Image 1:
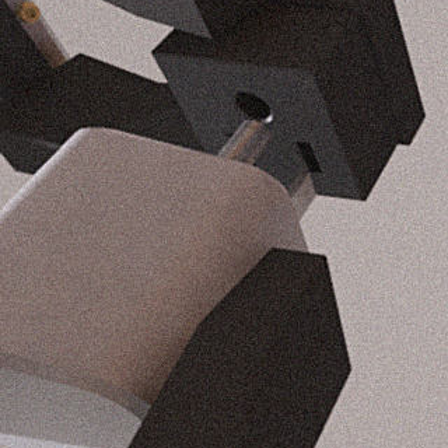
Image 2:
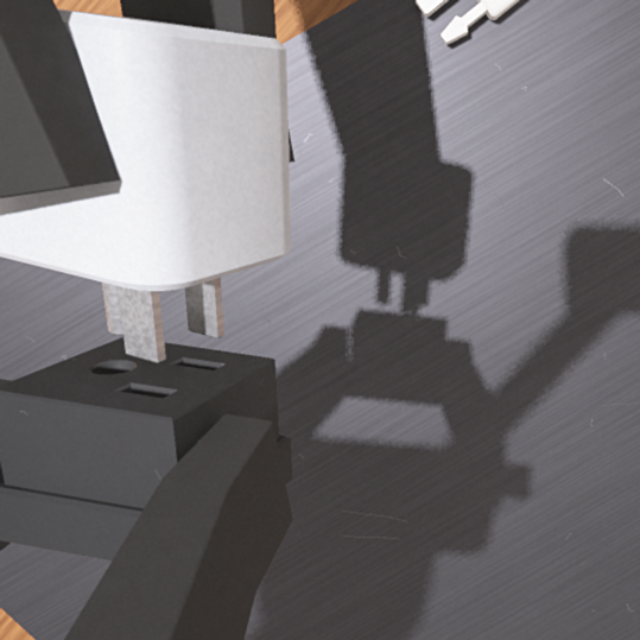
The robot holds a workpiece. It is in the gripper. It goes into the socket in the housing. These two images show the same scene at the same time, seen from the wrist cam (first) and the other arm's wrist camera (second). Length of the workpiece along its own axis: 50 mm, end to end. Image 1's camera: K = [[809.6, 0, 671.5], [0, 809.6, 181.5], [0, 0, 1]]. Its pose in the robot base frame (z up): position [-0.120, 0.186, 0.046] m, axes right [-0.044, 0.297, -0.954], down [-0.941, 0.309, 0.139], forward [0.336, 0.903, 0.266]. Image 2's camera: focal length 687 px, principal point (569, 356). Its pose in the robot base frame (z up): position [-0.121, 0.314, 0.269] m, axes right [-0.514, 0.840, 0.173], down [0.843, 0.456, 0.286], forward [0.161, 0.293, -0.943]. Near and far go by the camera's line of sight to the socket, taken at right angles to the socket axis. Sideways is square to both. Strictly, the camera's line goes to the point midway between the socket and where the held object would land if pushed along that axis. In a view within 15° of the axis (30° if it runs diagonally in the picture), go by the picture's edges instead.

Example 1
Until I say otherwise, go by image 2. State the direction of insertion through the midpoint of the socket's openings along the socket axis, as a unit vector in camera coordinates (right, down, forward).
[-0.10, 0.94, 0.34]
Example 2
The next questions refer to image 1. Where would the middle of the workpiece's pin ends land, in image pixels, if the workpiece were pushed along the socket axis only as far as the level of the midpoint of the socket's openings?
(281, 133)
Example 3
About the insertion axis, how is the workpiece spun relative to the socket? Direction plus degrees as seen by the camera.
CW 9°
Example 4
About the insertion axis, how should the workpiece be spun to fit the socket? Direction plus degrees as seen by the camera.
CCW 9°
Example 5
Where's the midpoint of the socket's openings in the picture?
(264, 133)
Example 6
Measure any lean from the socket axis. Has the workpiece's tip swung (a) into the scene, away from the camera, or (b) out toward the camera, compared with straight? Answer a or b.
b
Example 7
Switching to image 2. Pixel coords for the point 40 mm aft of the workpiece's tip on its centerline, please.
(126, 90)
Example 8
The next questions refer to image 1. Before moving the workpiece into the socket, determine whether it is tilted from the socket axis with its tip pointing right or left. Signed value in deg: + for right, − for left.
0
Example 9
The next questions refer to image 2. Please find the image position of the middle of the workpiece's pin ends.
(153, 339)
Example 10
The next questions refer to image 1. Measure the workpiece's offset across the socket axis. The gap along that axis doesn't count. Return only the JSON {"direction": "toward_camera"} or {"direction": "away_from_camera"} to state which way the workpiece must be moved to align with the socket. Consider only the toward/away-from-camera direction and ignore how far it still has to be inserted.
{"direction": "away_from_camera"}
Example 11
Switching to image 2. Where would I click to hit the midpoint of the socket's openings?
(145, 372)
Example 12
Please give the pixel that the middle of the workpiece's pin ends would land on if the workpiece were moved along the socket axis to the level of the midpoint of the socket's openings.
(155, 365)
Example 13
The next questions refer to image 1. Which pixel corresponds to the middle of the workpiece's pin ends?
(267, 152)
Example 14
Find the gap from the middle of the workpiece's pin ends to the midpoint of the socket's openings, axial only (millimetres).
5 mm
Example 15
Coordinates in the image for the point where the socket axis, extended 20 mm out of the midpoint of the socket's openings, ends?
(199, 220)
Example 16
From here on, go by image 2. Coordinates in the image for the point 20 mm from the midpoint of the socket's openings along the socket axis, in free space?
(131, 255)
